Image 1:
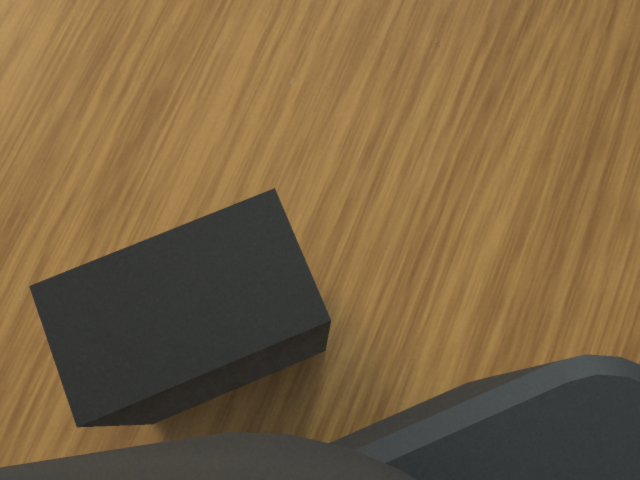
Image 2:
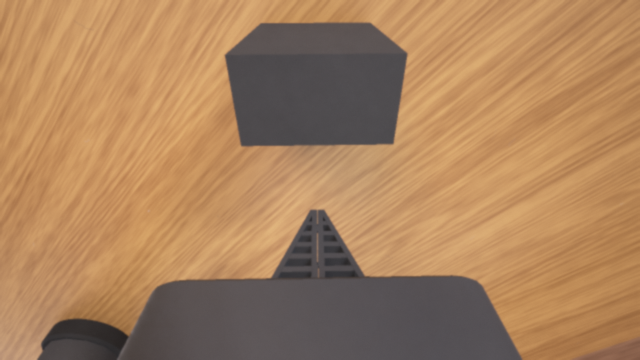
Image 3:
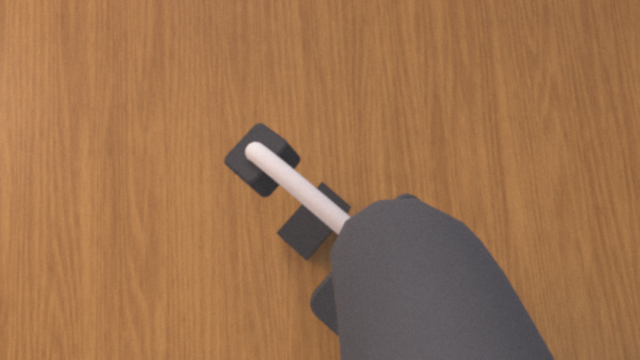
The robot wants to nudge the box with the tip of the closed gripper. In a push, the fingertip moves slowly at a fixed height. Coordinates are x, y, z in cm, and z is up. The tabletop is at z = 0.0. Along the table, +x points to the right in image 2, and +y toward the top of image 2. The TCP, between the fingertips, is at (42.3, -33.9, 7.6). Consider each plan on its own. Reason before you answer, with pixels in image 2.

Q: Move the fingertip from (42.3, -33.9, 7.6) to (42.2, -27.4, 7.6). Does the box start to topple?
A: Center of mass: (316, 73)
Path: (317, 221) to (315, 100)
The push is 7.6 cm up, and the edge of the base is 1.8 cm past the center of mass.
Tipping takes table friction over about 0.2, and most tables have more.
Answer: Yes.

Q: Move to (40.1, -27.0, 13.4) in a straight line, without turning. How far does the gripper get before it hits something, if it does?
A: Path of the gripper's tip: (317, 221) to (223, 169)
Height above the table: 7.6 cm to 13.4 cm
Nothing is in the way.
Answer: All the way

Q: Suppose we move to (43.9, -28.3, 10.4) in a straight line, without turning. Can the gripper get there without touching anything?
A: Path of the gripper's tip: (317, 221) to (366, 152)
Height above the table: 7.6 cm to 10.4 cm
Nothing is in the way.
Answer: Yes

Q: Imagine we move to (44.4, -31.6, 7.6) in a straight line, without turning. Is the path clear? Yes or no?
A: Path of the gripper's tip: (317, 221) to (361, 184)
Height above the table: 7.6 cm to 7.6 cm
Nothing is in the way.
Answer: Yes
